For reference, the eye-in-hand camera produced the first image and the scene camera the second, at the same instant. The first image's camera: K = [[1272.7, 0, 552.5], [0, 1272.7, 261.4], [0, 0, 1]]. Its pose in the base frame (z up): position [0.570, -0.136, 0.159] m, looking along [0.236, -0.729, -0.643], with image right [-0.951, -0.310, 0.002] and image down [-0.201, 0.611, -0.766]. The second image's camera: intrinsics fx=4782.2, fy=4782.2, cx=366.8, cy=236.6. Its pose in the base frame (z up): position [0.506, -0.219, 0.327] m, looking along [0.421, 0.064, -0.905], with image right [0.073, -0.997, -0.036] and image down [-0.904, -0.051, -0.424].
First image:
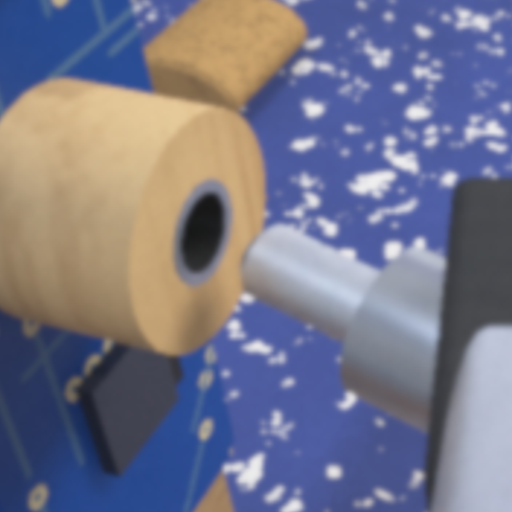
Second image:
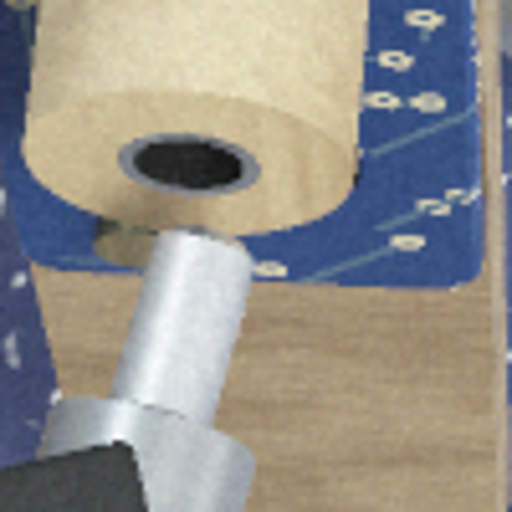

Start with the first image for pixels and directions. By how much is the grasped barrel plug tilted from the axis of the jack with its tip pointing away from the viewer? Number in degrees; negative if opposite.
3
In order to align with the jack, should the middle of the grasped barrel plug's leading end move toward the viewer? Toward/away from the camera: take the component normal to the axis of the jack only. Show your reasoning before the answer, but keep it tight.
The first image: tip at (257, 255), jack at (203, 232)
The second image: tip at (208, 238), jack at (188, 164)
Let g be the gap along the axis, d the offset away from the first image's camera, and s the offset downward in the first image
s ≈ 0.8 mm
In the first image it looks 3.9 mm out along the axis: 0.88 g + 0.48 d = 3.9
In the second image it looks 1.4 mm across the axis (right is positive): 0.79 d - 0.61 s = 1.4
Solving: g = 3.1 mm, d = 2.4 mm
Answer: yes
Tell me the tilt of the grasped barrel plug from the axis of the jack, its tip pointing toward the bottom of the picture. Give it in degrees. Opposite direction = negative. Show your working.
Tip at (257, 255)
10 mm back along its center line: (375, 314)
If it were straight, that would be at (388, 285)
The difference has a component of 31.5 px toward the bottom of the picture
At about 14.69 px/mm, that's 31.5 / 14.69 = 2.1 mm
Its back end leans asin(2.1 / 10) = 12° that way, so its tip points toward the top of the picture
Answer: -12
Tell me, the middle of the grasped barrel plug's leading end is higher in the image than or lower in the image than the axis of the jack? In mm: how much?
0.8 mm lower
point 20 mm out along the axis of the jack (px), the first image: (474, 292)
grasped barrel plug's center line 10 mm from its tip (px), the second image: (158, 417)
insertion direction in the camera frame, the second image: [0.07, -0.90, 0.42]
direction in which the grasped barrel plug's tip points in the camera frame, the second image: [0.25, -0.92, 0.29]
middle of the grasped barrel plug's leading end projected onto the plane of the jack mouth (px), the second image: (214, 183)
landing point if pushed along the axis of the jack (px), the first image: (217, 246)
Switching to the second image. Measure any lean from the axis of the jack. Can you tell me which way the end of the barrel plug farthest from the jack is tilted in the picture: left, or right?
Left
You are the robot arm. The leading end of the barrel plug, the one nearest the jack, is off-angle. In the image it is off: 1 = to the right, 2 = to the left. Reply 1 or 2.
1
